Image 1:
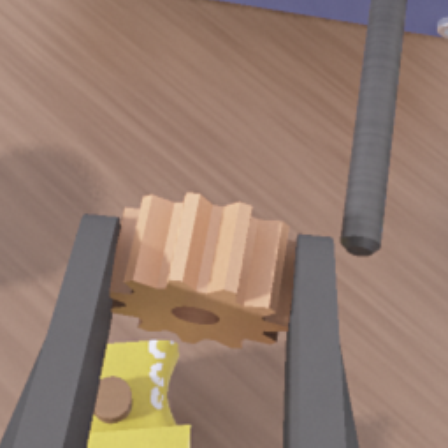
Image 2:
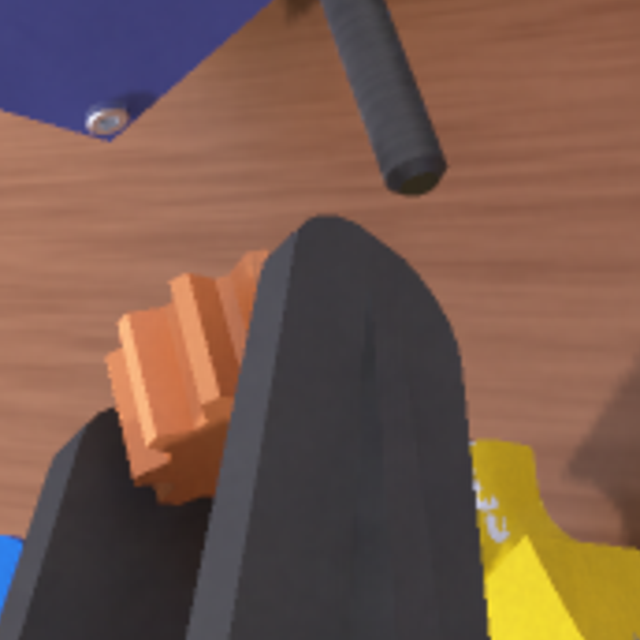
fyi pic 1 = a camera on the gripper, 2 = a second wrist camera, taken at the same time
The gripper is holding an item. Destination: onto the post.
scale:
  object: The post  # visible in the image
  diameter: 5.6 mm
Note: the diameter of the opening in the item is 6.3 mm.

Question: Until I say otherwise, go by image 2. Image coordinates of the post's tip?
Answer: (420, 184)
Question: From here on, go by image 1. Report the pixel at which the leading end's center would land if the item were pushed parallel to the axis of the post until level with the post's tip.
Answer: (214, 216)
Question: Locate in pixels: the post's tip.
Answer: (359, 251)
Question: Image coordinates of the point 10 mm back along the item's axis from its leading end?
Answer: (197, 306)
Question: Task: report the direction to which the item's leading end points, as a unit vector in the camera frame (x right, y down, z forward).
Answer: [0.15, -0.80, 0.59]
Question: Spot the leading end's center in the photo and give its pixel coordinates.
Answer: (211, 232)
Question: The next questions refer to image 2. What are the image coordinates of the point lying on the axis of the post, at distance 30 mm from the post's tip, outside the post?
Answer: (543, 520)
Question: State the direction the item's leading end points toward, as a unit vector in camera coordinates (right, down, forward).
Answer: [-0.29, -0.72, 0.63]
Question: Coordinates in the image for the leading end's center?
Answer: (241, 324)
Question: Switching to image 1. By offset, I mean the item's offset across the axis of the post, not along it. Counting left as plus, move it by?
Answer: -19.9 mm
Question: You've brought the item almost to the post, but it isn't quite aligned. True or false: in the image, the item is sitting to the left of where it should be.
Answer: True
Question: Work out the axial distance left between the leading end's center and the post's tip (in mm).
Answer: 2.3 mm
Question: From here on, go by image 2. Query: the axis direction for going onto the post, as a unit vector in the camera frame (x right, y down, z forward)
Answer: [-0.29, -0.72, 0.63]
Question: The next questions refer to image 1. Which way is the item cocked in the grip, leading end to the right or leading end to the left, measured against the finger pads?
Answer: Right
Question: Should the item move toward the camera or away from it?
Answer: away
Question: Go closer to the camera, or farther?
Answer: Farther.
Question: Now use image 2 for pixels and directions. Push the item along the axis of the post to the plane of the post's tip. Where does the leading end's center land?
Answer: (234, 301)
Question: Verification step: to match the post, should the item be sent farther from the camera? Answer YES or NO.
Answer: NO
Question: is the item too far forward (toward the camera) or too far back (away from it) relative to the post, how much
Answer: too far back, 8.9 mm
